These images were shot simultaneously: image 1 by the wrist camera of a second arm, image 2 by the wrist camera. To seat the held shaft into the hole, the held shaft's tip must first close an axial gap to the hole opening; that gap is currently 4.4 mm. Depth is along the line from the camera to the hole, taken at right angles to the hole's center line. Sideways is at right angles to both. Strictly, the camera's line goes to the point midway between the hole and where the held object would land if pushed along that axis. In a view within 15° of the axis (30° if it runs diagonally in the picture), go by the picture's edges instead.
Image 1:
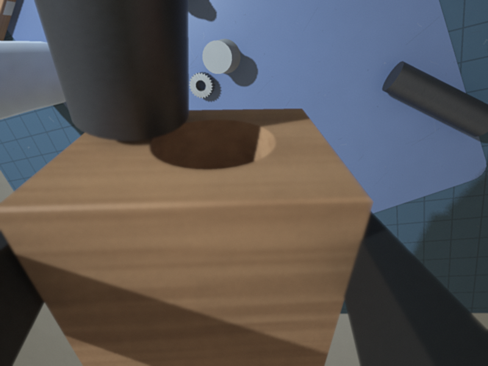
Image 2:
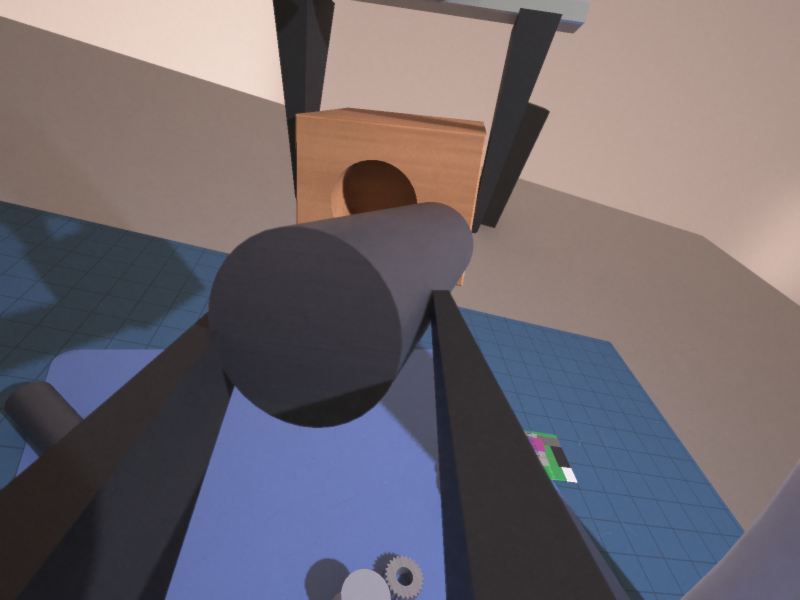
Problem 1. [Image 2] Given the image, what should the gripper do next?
Swing the held shaft's rear end 10° right and 6° away from the camera, pivoting on its tip. Move the held shaft 23.2 mm left and 0.9 mm towards the camera. Then guide it straight in.
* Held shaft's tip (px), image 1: [133, 110]
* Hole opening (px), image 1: [213, 140]
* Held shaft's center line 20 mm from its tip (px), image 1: [120, 24]
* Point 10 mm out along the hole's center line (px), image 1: [211, 97]
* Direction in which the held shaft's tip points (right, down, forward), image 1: [-0.12, 0.75, 0.65]
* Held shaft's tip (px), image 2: [430, 245]
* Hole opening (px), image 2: [373, 205]
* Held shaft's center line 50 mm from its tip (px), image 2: [391, 271]
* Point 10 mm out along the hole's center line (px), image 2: [367, 212]
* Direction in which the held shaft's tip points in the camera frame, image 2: [0.25, -0.24, 0.94]
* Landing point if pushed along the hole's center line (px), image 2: [431, 241]
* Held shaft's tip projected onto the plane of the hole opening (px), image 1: [136, 127]
